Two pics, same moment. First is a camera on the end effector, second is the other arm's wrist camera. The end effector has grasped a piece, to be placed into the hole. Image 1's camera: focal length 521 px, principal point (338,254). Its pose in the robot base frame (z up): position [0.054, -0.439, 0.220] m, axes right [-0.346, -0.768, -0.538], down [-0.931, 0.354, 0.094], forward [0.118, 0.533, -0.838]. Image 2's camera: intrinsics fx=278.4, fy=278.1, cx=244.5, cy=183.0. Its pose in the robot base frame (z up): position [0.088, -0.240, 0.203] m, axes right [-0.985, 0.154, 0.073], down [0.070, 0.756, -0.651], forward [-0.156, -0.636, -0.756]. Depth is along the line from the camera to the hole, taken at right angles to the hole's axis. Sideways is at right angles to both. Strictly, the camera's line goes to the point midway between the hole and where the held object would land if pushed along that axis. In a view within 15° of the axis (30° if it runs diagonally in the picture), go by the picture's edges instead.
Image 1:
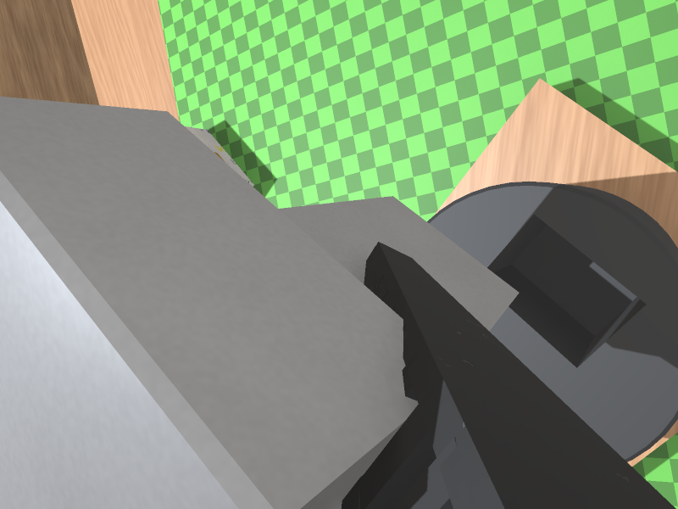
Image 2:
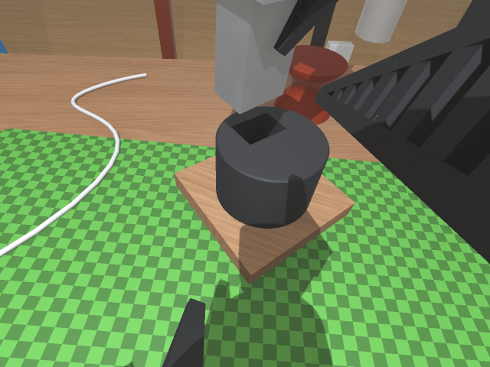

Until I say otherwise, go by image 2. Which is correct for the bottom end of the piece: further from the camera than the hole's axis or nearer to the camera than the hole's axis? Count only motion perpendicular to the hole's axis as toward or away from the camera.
nearer
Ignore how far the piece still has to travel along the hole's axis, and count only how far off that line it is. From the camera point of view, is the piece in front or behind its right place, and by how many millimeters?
In front, 19.5 mm
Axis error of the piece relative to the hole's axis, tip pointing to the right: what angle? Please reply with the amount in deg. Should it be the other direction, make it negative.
-3
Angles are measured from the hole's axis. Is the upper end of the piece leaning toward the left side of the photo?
No
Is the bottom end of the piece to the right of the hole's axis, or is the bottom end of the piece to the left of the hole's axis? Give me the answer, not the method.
left
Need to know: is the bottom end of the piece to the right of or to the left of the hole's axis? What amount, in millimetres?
left, 9.4 mm
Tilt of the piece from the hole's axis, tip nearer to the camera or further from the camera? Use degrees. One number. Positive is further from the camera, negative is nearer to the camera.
3
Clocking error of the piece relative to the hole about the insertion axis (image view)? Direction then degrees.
CCW 4 deg
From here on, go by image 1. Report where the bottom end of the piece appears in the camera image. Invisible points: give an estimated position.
(426,282)
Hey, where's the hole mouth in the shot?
(555,290)
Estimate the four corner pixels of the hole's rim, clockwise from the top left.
(534,214), (646,304), (576,368), (477,278)
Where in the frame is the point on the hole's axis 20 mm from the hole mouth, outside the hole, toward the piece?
(539,303)
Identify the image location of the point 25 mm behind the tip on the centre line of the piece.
(368,307)
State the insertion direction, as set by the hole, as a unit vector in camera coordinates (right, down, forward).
[0.54, -0.09, 0.84]
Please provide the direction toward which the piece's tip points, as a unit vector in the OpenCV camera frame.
[0.58, -0.14, 0.80]
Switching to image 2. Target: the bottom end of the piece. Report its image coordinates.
(248,95)
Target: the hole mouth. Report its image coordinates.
(259,127)
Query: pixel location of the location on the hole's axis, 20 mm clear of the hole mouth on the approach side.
(262,104)
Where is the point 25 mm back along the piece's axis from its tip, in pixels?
(254,55)
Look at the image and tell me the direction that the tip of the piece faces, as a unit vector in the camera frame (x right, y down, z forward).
[-0.11, 0.60, 0.79]
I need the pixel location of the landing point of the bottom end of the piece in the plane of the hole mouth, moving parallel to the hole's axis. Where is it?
(244,143)
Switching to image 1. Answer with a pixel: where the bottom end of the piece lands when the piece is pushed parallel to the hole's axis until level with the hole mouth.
(479,263)
